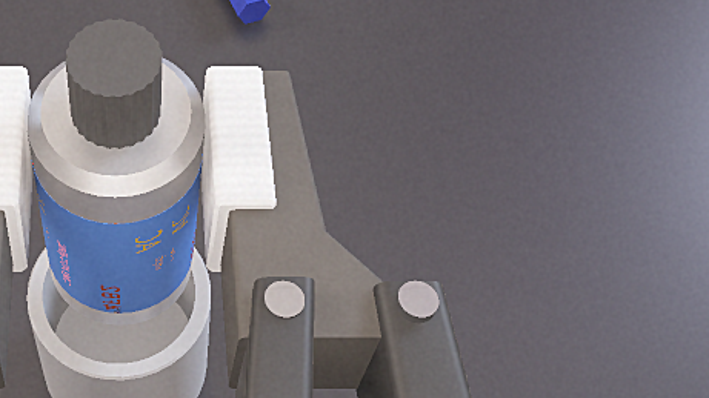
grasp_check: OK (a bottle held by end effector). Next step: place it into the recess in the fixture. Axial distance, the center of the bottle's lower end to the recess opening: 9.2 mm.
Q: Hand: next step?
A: Tilt the bottle's top 3° away from the viewer, pivoting on its bottom. Then push it straight in.
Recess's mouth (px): [118, 291]
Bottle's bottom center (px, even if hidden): [120, 262]
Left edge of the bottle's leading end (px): [62, 267]
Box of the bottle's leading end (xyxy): [62, 210, 179, 318]
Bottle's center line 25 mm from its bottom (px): [118, 191]
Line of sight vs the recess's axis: 27°
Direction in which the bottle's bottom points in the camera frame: [0.02, 0.56, 0.83]
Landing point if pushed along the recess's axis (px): [122, 287]
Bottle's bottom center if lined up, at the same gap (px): [116, 266]
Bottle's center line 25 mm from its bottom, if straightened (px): [114, 184]
